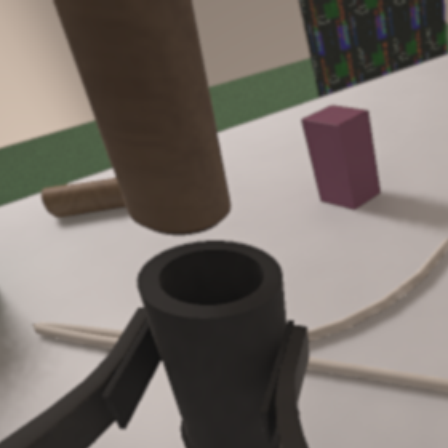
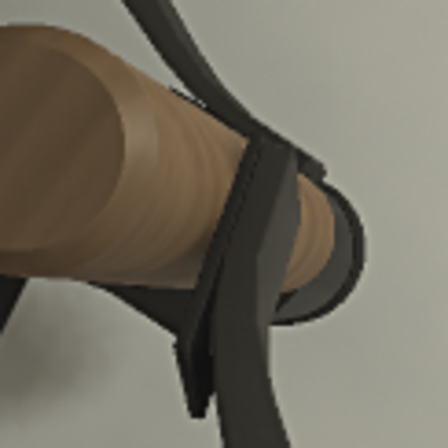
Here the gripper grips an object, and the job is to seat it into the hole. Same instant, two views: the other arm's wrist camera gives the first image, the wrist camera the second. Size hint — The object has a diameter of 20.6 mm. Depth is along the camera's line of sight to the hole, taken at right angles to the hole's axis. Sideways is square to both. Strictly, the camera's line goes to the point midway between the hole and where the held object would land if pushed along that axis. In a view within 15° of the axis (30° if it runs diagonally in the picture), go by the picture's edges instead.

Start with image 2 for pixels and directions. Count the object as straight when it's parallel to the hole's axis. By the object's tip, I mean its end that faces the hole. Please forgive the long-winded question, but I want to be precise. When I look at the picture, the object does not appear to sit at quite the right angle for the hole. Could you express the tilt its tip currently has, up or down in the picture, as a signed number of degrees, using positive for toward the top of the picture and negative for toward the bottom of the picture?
-2.0°

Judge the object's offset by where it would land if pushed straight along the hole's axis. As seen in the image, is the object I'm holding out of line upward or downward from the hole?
upward

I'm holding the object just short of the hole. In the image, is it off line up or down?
up

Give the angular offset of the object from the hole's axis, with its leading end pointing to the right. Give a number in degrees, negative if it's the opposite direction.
-0.3

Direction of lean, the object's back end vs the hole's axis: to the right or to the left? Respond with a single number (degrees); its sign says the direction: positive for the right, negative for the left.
0.3
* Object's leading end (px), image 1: [183, 216]
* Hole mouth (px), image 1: [212, 275]
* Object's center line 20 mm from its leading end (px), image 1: [157, 119]
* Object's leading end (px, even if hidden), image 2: [272, 231]
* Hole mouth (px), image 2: [221, 241]
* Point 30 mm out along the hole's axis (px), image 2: [167, 236]
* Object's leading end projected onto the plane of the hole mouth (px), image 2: [284, 233]
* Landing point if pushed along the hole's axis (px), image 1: [192, 252]
